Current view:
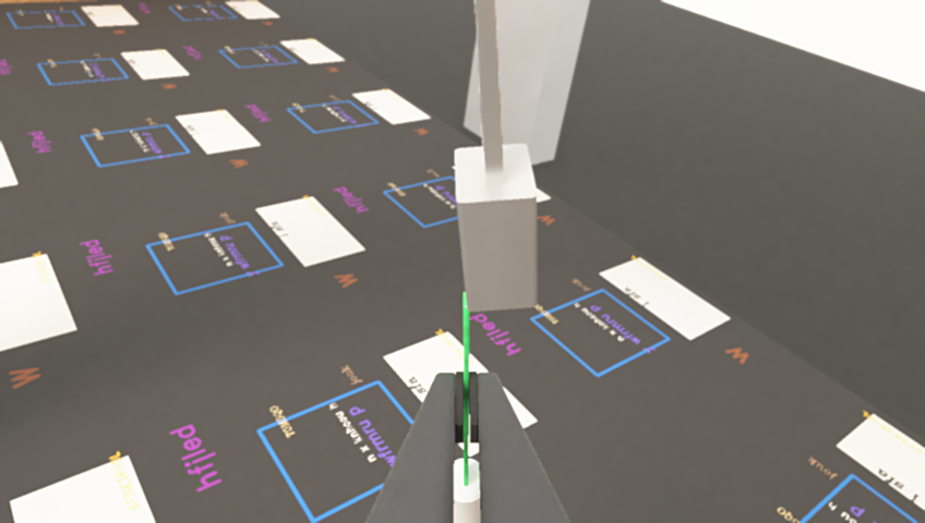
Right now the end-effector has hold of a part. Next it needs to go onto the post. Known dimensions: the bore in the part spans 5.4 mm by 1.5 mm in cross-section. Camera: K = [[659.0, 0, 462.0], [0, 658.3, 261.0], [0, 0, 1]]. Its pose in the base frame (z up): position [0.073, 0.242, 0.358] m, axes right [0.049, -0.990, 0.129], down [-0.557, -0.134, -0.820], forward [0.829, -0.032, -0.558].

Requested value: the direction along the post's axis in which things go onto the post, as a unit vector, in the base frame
[-0.04, -0.13, -0.99]
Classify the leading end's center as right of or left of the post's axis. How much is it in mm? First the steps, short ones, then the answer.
Leading end at (499, 279), post at (466, 298)
Gap along the axis ≈ 3.8 mm
Pushed straight on, it lands at (498, 297)
Its miss has a component of 32.1 px right
Scale that way ≈ 5.61 px/mm
Offset = 32.1 / 5.61 = 5.7 mm
Answer: 5.7 mm right
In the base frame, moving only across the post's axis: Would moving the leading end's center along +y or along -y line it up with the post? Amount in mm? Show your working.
Move right ≈ -5.7 mm, along [0.01, -0.99, 0.13]
Move farther from the camera ≈ -0.4 mm, along [1.00, 0.01, -0.05]
y: -5.7 × -0.99 + -0.4 × 0.01 = 5.6 mm
Answer: 5.6 mm +y
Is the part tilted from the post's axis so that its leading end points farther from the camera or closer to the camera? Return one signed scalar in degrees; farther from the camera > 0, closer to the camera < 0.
8
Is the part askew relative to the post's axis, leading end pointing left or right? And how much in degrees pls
4° right
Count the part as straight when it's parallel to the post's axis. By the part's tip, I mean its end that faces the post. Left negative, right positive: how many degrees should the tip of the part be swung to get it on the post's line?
-4°
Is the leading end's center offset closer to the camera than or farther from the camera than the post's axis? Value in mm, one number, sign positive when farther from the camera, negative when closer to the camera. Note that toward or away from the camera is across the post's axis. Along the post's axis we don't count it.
0.4
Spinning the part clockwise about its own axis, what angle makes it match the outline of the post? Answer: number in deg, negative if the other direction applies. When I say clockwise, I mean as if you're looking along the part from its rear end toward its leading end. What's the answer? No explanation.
1
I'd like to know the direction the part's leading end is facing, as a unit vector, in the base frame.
[0.10, -0.20, -0.97]
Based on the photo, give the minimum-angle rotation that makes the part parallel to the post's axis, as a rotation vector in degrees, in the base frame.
[4, 8, -1]
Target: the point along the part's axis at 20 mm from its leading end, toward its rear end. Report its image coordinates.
(494, 183)
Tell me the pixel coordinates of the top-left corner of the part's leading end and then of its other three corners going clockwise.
(464, 254), (528, 249), (537, 308), (467, 313)
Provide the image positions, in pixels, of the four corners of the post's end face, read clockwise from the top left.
(463, 290), (469, 290), (469, 306), (463, 306)
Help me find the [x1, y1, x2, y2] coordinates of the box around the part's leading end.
[464, 249, 537, 313]
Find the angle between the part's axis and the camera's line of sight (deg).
49
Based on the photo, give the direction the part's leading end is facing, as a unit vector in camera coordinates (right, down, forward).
[0.07, 0.77, 0.64]
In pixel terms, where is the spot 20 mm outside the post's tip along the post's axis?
(466, 196)
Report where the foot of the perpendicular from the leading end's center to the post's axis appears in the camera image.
(466, 280)
